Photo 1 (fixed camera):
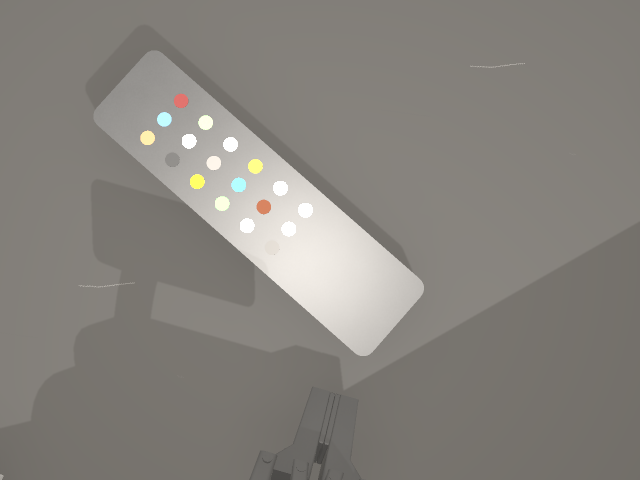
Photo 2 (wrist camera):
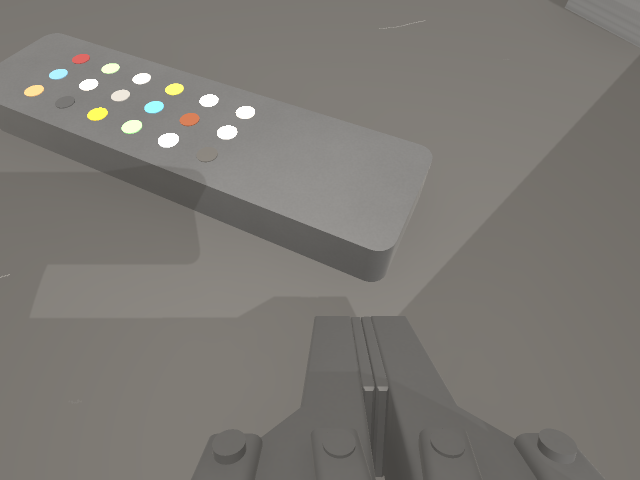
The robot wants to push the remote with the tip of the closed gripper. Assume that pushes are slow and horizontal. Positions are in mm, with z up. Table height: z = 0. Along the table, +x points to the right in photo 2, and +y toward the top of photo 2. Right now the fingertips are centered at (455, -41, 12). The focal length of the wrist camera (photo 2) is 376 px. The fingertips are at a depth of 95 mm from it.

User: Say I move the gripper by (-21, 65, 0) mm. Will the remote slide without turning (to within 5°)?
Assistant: No.
